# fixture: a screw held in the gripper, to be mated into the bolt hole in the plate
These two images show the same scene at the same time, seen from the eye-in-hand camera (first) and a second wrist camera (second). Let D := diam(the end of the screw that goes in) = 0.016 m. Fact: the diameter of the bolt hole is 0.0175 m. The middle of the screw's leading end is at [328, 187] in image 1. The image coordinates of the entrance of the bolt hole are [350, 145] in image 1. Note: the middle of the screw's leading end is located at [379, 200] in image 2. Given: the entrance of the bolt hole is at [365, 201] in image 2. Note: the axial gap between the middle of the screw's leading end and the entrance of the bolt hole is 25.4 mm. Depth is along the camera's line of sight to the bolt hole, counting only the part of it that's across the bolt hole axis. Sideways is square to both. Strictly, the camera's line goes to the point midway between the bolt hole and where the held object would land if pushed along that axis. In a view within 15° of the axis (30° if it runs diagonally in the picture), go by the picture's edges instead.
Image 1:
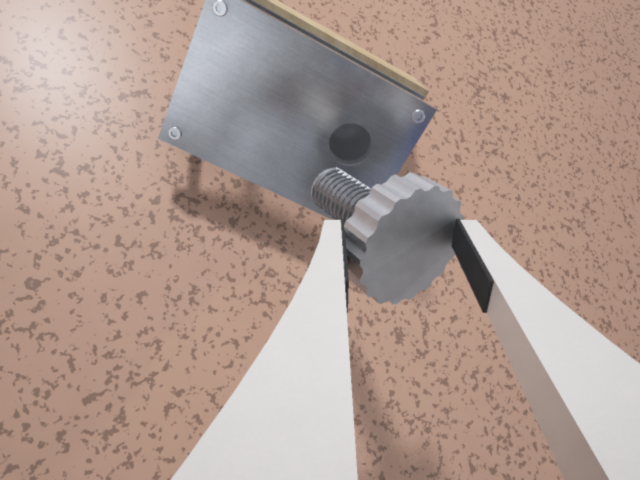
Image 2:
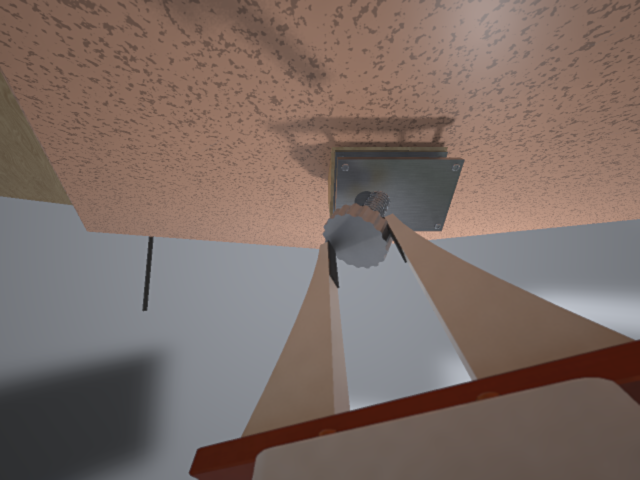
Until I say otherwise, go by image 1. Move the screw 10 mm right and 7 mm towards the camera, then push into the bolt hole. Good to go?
No. Swing the screw's back end 30.3° left and 7.5° towards the camera, pivoting on its leading end. Then make that move, and push it straight in.
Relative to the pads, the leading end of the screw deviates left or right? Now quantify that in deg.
30.9° left
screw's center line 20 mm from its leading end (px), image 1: [360, 210]
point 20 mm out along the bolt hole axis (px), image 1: [352, 160]
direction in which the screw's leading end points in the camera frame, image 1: [-0.51, -0.46, 0.73]
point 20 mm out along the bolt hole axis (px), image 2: [370, 212]
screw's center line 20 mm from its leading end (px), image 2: [369, 216]
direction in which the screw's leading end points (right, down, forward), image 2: [0.47, -0.61, 0.64]
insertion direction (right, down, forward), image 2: [-0.02, -0.53, 0.85]
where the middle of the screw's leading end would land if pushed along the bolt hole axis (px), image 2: [371, 187]
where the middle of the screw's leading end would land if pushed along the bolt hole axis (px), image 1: [328, 164]
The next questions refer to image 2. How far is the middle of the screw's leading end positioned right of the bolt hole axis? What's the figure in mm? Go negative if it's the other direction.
9
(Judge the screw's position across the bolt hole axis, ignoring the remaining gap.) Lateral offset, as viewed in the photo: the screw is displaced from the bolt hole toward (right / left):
Right
